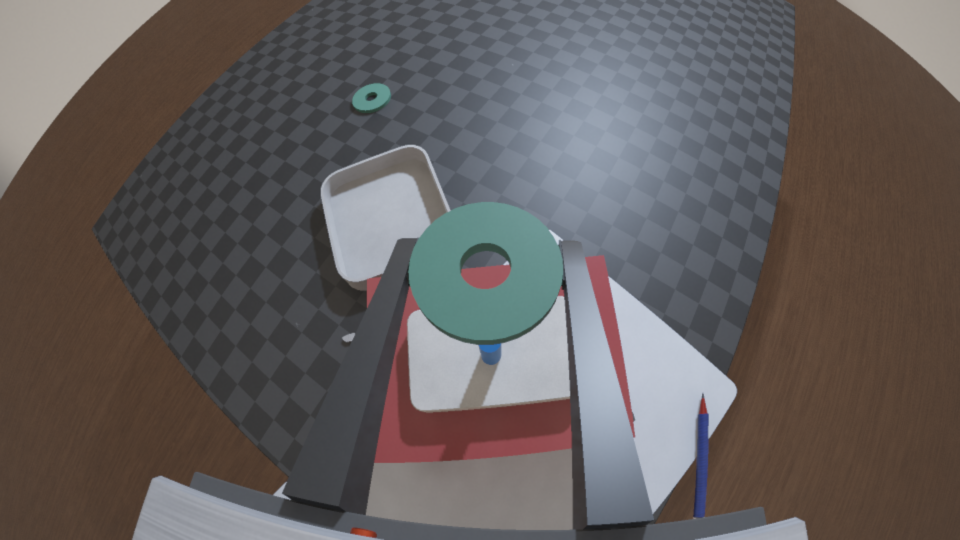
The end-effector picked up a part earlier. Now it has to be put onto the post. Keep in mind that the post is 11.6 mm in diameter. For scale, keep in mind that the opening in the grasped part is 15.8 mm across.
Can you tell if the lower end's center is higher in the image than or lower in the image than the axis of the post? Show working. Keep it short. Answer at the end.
Lower end at (486,273), post at (489,340)
Gap along the axis ≈ 73.8 mm
Pushed straight on, it lands at (491,330)
Its miss has a component of 10.3 px up in the image
Scale that way ≈ 2.01 px/mm
Offset = 10.3 / 2.01 = 5.1 mm
Final answer: Higher
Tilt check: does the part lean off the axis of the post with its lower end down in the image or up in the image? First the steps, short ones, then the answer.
Lower end at (486,273)
10 mm back along its center line: (484,258)
If it were straight, that would be at (484,260)
The difference has a component of 2.2 px up in the image
At about 3.11 px/mm, that's 2.2 / 3.11 = 0.7 mm
Its upper end leans asin(0.7 / 10) = 4° that way, so its lower end points down in the image
Final answer: Down
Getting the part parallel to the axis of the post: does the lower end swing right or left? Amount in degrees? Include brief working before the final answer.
Lower end at (486,273)
10 mm back along its center line: (484,258)
If it were straight, that would be at (484,260)
The difference has a component of 0.4 px left
At about 3.41 px/mm, that's 0.4 / 3.41 = 0.1 mm
Its upper end leans asin(0.1 / 10) = 1° that way, so its lower end points right
Final answer: Left, 1°
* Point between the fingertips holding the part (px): (488,242)
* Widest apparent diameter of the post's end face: 24 px
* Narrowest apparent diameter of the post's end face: 23 px
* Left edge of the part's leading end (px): (412,274)
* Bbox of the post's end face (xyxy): [477, 329, 501, 352]
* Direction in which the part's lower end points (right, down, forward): [0.06, 0.45, 0.89]
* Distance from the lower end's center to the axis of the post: 5.2 mm
